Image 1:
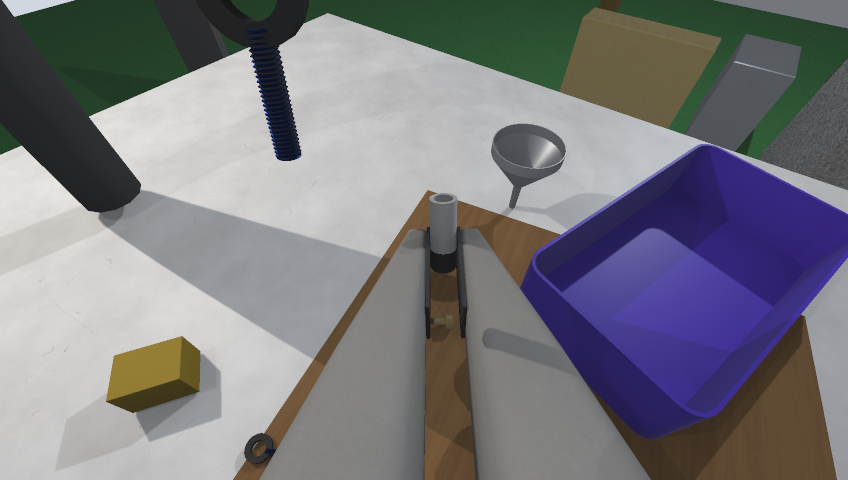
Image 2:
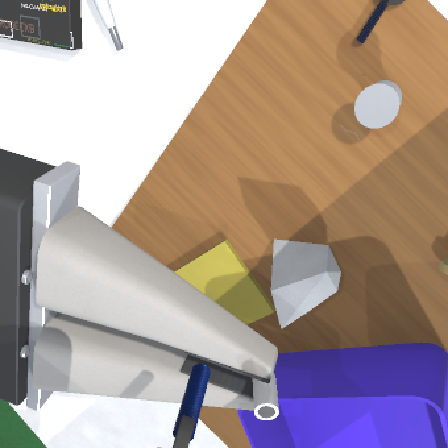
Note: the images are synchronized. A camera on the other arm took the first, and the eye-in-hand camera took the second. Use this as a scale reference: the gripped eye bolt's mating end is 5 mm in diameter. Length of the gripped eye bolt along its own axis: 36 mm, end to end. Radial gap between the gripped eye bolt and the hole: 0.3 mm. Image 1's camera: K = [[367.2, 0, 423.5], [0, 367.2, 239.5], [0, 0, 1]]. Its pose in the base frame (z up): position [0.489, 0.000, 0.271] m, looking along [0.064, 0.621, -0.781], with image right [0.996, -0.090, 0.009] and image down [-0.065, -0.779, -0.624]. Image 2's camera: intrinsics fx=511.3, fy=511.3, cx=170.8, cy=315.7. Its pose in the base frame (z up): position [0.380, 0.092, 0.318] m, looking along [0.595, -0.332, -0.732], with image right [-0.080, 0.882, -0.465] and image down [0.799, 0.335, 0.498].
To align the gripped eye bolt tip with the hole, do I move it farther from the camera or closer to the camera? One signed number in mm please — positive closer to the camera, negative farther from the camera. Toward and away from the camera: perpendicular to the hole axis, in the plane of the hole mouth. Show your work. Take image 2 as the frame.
Image 2: tip at [201, 370], hole at [266, 412]
Image 1: tip at [289, 156], hole at [443, 198]
Let g be the gap along the axis, d the offset away from image 2's camera, and s the offset to the right in image 2
s ≈ -18.6 mm
In image 2 it looks -11.2 mm out along the axis: 0.73 g + 0.68 d + 0.05 s = -11.2
In image 1 it looks -30.3 mm across the axis (right is positive): 0.96 d - 0.3 s = -30.3
Solving: g = 20.7 mm, d = -37.4 mm
Final answer: -37.4
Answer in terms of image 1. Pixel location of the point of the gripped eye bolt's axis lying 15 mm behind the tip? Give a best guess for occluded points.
[270, 74]
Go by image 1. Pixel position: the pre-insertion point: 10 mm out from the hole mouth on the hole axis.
[443, 164]
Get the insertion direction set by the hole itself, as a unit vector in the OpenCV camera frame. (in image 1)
[0.03, 0.87, 0.49]
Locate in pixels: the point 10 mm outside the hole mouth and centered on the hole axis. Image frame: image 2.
[268, 435]
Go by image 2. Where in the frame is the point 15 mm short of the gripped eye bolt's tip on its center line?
[189, 412]
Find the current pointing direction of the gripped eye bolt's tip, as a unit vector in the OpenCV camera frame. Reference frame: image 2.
[0.23, -0.58, 0.78]
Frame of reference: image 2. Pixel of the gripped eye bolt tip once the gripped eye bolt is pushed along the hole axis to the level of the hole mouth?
[204, 321]
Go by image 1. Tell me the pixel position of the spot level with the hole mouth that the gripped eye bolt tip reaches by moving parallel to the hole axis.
[308, 248]
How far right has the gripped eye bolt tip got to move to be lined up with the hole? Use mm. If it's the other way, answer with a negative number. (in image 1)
+34.9
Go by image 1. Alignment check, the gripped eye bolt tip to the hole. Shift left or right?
Right
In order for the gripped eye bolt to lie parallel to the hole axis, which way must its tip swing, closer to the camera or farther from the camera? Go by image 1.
Closer
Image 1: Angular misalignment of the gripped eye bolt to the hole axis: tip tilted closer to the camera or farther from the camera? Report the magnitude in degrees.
8 degrees farther
